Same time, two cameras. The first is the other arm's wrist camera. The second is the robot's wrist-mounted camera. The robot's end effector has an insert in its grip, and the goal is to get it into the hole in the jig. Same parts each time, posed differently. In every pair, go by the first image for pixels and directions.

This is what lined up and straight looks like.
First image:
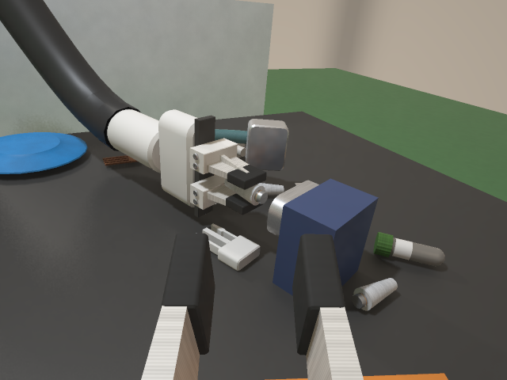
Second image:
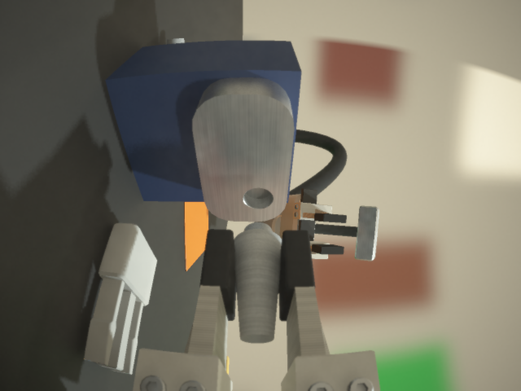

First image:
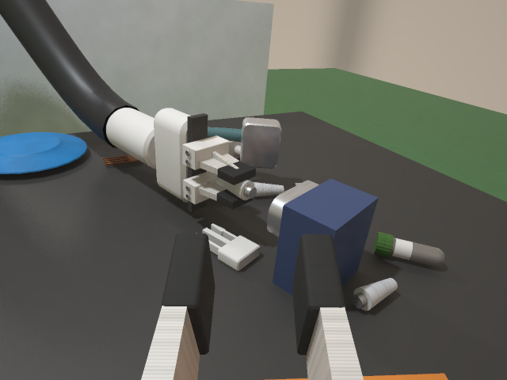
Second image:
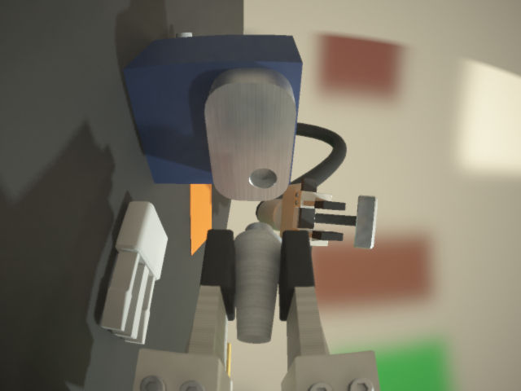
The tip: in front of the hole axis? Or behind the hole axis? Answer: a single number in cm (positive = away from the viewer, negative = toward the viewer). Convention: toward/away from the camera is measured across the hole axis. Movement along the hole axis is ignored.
0.24
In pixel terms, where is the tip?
[252, 193]
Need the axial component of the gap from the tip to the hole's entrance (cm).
2.78 cm

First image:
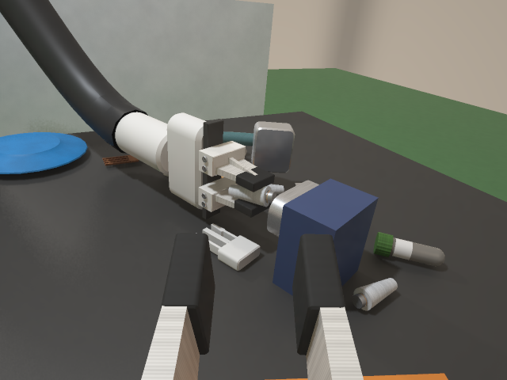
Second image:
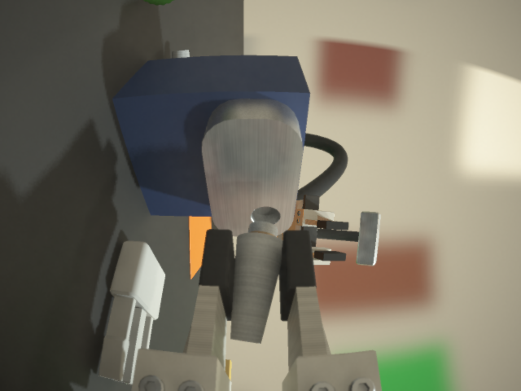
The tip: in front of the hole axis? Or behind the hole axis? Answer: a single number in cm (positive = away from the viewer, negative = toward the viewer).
0.77
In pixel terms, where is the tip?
[274, 197]
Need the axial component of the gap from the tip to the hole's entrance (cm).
1.20 cm

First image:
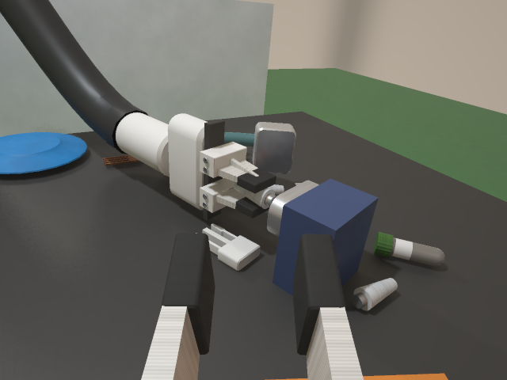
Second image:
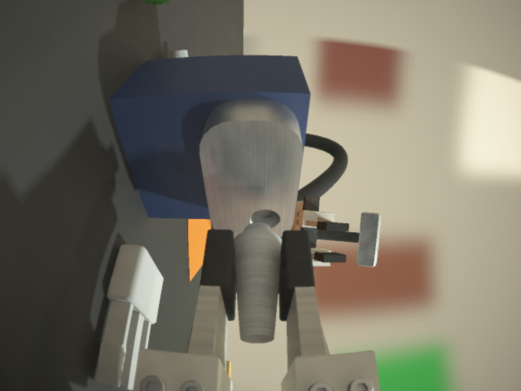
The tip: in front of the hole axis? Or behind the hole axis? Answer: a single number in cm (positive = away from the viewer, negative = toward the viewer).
0.59
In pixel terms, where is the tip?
[273, 202]
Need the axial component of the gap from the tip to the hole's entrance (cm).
0.95 cm

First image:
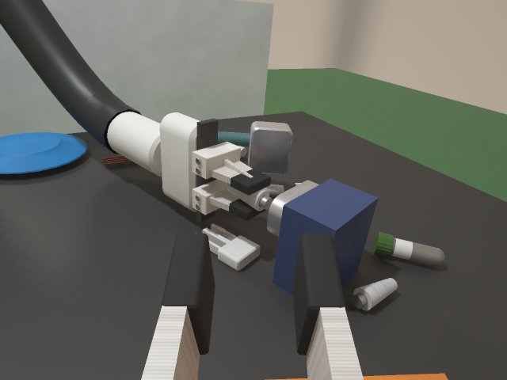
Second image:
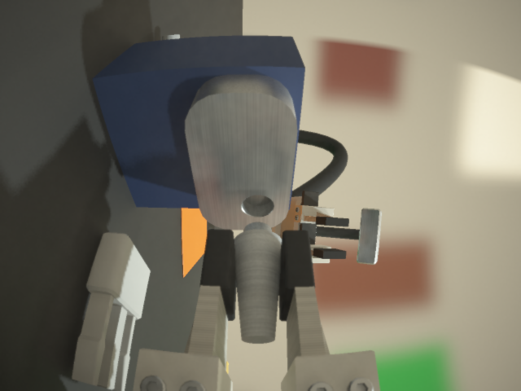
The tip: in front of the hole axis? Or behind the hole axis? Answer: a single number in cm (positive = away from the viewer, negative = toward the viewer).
-0.31
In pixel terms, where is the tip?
[268, 204]
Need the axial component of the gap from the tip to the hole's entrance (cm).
0.75 cm

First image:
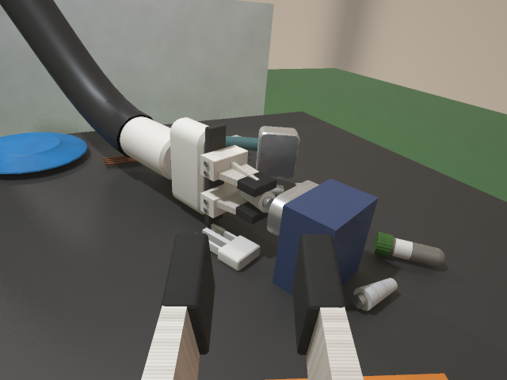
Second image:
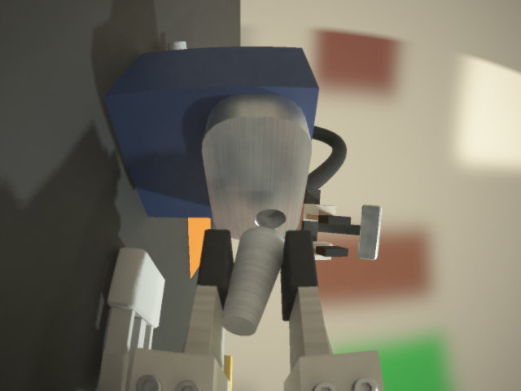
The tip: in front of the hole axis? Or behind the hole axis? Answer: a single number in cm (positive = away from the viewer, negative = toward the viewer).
0.09
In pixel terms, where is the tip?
[271, 204]
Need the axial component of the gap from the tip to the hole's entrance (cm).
0.73 cm
